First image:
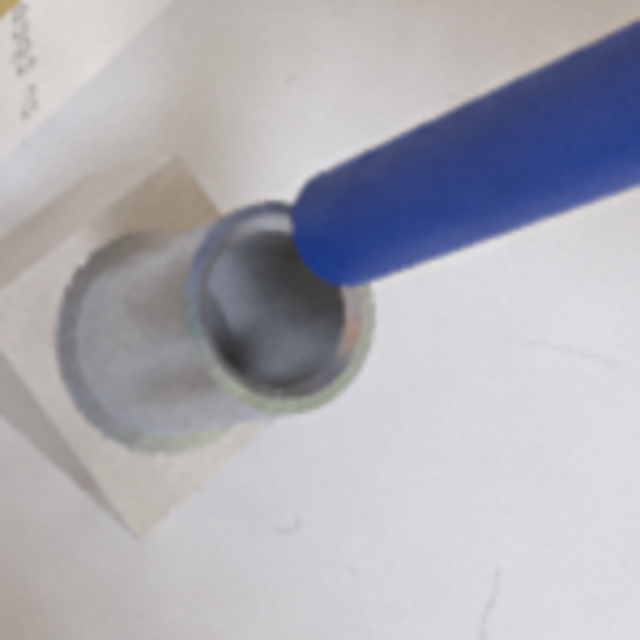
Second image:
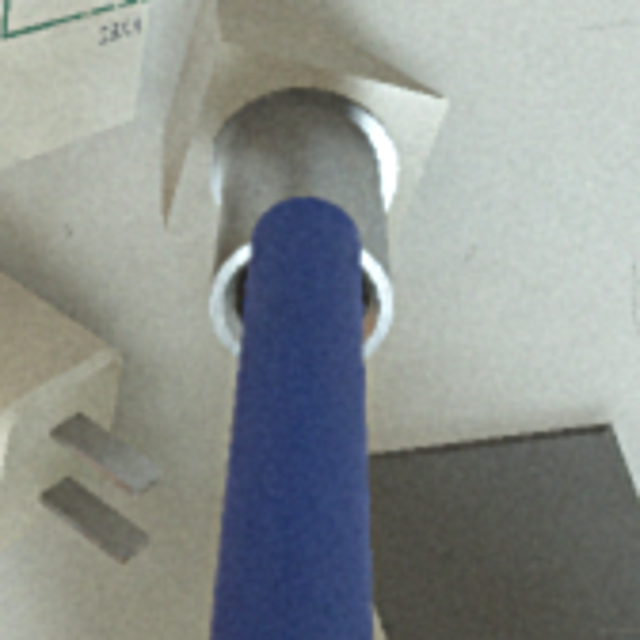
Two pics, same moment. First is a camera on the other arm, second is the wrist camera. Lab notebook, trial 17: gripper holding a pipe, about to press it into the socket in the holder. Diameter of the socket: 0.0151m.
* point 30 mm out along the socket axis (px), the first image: (452, 258)
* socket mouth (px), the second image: (301, 307)
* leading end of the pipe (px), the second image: (305, 243)
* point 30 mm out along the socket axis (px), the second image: (298, 511)
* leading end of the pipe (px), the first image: (344, 227)
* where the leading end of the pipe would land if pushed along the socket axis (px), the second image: (306, 234)
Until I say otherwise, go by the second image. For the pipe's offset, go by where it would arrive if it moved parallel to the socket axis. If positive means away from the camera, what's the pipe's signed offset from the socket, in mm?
-9.7 mm
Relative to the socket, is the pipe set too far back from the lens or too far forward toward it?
Too far forward toward the lens, 9.7 mm.
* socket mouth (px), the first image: (282, 306)
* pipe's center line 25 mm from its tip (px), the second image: (300, 395)
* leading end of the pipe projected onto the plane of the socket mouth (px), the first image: (335, 230)
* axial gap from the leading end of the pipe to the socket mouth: 1.8 mm
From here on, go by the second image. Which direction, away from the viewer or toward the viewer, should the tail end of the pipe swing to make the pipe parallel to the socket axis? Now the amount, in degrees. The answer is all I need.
2 degrees away
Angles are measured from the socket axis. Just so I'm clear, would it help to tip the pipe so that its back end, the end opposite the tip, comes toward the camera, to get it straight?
No
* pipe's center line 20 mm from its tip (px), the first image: (457, 180)
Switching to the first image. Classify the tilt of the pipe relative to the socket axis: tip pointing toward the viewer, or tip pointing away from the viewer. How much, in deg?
1 degree toward
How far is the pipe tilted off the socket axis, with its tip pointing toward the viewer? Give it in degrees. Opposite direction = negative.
1
